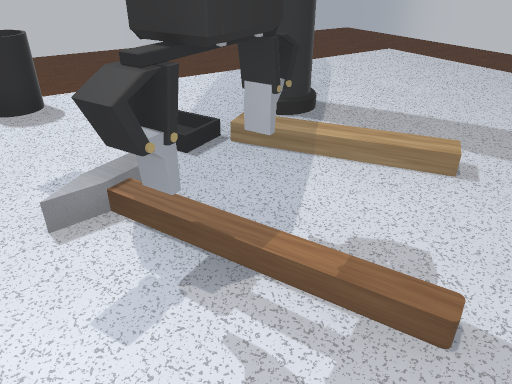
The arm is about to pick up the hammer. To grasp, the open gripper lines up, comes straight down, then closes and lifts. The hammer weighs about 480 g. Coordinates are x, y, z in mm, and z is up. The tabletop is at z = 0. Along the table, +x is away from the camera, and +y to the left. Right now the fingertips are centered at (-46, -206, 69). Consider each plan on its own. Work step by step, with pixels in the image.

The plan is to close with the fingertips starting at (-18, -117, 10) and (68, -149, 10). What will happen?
Open fingertips: (104, 211) and (168, 162)
Their height above the table: 10 mm
Way in: clear.
The fingers overlap it by 16 mm from their tips.
Width at the pads: 61 mm
Once gripped, the pads press on it about 10° from head-on.
Weight: about 480 g
Center of mass: (128, 191), 13 mm horizontally from the middle of where it's gripped
The pads can hold that.
Answer: It's held firmly, and lifts cleanly.

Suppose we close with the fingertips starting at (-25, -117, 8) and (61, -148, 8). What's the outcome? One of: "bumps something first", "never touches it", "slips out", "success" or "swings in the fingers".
Open fingertips: (101, 218) and (166, 168)
Their height above the table: 8 mm
Way in: clear.
The fingers overlap it by 18 mm from their tips.
Width at the pads: 60 mm
Once gripped, the pads press on it about 10° from head-on.
Weight: about 480 g
Center of mass: (128, 191), 12 mm horizontally from the middle of where it's gripped
The pads can hold that.
Answer: success

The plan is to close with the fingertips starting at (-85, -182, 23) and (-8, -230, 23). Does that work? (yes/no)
Open fingertips: (174, 254) and (256, 190)
Their height above the table: 23 mm
Way in: clear.
Between the pads: nothing. They close 3 mm short of it.
Answer: no

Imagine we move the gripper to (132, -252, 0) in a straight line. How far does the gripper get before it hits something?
Path of the gripper's tip: (217, 155) to (276, 146)
Height above the table: 69 mm to 0 mm
After 135 mm, a finger hits the wooden bar at (280, 129).
Answer: About 135 mm

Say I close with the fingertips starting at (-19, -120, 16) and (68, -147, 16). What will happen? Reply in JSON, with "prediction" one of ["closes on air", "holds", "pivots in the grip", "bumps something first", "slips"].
Open fingertips: (105, 205) and (165, 156)
Their height above the table: 16 mm
Way in: clear.
The fingers overlap it by 10 mm from their tips.
Width at the pads: 62 mm
Once gripped, the pads press on it about 15° from head-on.
Weight: about 480 g
Center of mass: (128, 191), 14 mm horizontally from the middle of where it's gripped
The pads can hold that.
Answer: {"prediction": "holds"}

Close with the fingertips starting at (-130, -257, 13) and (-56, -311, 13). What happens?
Open fingertips: (311, 325) and (380, 239)
Their height above the table: 13 mm
Way in: clear.
The fingers overlap it by 6 mm from their tips.
Width at the pads: 23 mm
Once gripped, the pads press on it head-on.
Weight: about 480 g
Center of mass: (128, 191), 186 mm horizontally from the middle of where it's gripped
That's more twist than the pads can resist.
Answer: It swings in the fingers, since they grip too far from its center of mass.

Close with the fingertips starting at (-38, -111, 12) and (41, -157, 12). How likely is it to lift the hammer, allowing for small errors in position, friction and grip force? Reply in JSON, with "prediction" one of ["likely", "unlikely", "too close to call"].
Open fingertips: (85, 224) and (172, 174)
Their height above the table: 12 mm
Way in: clear.
The fingers overlap it by 8 mm from their tips.
Width at the pads: 23 mm
Once gripped, the pads press on it head-on.
Weight: about 480 g
Center of mass: (128, 191), 9 mm horizontally from the middle of where it's gripped
The pads can hold that.
Answer: {"prediction": "likely"}

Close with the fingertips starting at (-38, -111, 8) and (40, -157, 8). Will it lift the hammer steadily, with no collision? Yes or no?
Open fingertips: (86, 229) and (172, 178)
Their height above the table: 8 mm
Way in: clear.
The fingers overlap it by 12 mm from their tips.
Width at the pads: 23 mm
Once gripped, the pads press on it head-on.
Weight: about 480 g
Center of mass: (128, 191), 9 mm horizontally from the middle of where it's gripped
The pads can hold that.
Answer: Yes
